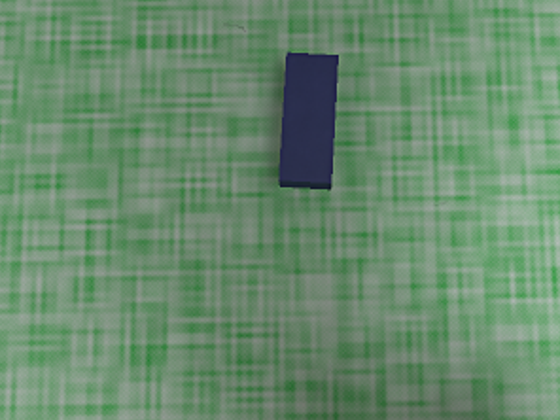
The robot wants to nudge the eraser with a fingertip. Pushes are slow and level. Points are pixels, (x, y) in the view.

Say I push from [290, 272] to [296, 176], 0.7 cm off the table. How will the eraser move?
It slides along with almost no turn.
